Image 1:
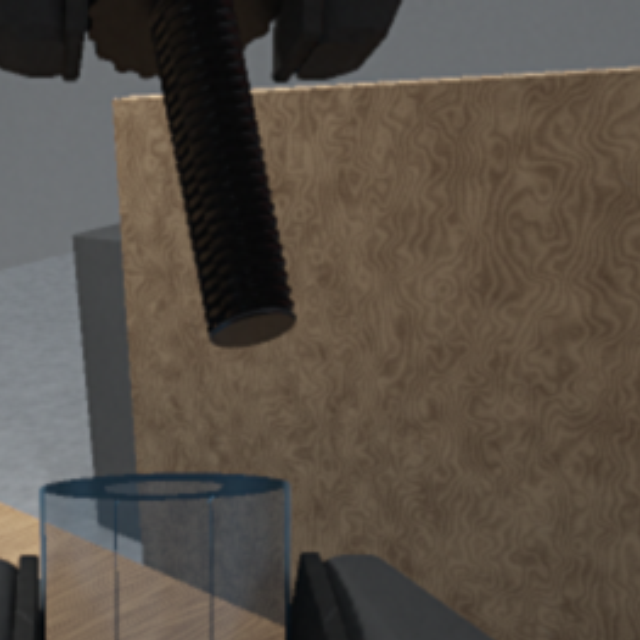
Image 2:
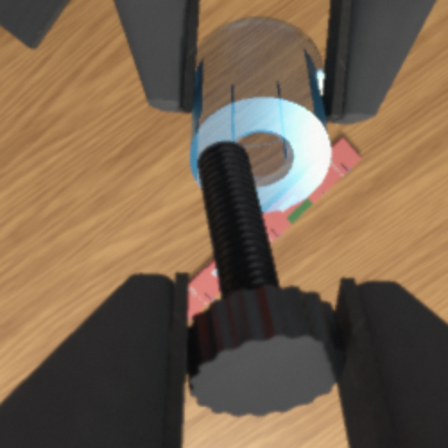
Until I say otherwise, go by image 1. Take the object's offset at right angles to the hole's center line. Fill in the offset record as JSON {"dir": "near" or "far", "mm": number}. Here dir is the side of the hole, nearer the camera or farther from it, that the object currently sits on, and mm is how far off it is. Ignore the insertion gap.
{"dir": "near", "mm": 7.6}
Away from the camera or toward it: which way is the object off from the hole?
toward
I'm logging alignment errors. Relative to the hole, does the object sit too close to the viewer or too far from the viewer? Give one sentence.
It sits too close to the viewer.
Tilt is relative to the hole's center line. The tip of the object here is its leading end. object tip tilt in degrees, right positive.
10
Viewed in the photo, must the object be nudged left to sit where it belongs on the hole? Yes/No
Yes
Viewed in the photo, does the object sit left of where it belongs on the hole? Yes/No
No
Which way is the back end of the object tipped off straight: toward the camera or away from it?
The back end is tipped away from the camera.
